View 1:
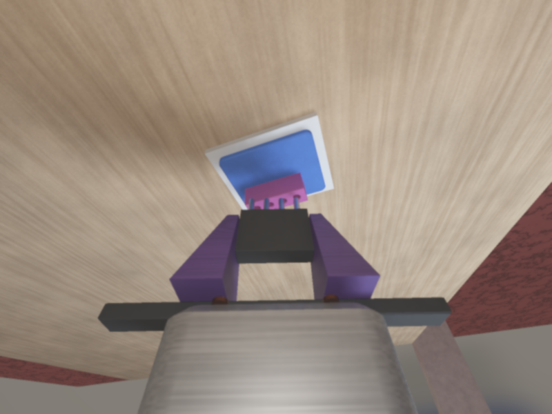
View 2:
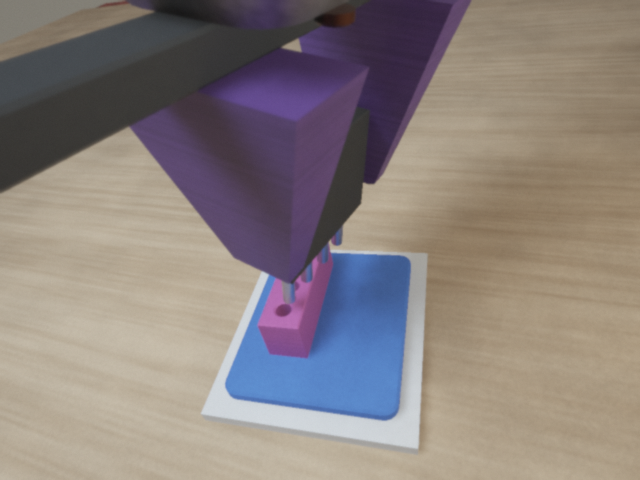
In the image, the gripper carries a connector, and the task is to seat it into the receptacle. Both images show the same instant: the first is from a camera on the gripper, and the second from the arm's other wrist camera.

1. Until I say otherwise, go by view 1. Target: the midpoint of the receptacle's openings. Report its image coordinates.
[276, 203]
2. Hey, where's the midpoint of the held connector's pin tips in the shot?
[274, 200]
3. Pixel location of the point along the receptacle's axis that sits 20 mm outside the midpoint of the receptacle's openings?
[279, 231]
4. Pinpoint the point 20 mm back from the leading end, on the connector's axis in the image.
[274, 225]
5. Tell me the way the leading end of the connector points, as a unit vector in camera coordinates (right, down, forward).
[-0.02, -0.64, 0.77]
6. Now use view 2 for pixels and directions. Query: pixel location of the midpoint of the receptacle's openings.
[295, 274]
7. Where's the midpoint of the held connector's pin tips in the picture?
[314, 268]
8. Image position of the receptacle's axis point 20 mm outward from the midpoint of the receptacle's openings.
[279, 218]
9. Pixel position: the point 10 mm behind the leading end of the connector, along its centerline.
[314, 241]
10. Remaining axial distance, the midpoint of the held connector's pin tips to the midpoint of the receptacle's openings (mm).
3.1 mm
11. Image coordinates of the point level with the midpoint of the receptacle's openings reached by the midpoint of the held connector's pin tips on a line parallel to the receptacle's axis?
[316, 276]
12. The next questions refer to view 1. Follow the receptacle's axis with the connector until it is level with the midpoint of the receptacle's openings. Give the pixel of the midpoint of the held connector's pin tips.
[273, 196]
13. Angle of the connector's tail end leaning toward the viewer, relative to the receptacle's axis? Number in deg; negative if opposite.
9
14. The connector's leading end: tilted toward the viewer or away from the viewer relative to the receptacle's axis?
Away
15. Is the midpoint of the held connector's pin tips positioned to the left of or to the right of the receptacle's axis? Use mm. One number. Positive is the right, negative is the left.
-1.2
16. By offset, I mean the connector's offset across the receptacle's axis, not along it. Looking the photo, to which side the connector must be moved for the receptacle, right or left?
Right
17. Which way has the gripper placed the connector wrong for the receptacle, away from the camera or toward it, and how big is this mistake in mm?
Toward the camera, 6.1 mm.
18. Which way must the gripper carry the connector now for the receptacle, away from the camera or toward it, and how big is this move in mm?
Away from the camera, 6.1 mm.
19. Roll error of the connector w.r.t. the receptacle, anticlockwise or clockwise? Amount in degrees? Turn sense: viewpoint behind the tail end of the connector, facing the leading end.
18° clockwise
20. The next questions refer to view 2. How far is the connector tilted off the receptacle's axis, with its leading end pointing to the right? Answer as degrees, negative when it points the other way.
-9
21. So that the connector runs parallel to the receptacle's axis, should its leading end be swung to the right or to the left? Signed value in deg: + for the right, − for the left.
9
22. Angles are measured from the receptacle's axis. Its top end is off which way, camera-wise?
Toward the camera.
